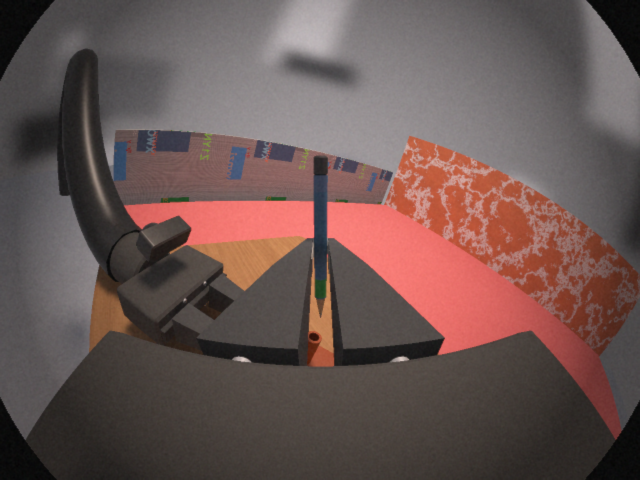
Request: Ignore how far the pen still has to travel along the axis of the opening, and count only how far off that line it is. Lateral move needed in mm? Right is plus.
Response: 2 mm
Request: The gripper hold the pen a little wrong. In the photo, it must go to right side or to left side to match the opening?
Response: Right side
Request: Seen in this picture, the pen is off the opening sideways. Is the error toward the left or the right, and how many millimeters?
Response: Toward the left, 2 mm
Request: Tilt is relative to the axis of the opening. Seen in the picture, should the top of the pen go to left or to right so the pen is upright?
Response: right
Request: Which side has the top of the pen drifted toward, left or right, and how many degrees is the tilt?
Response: Left, 17°
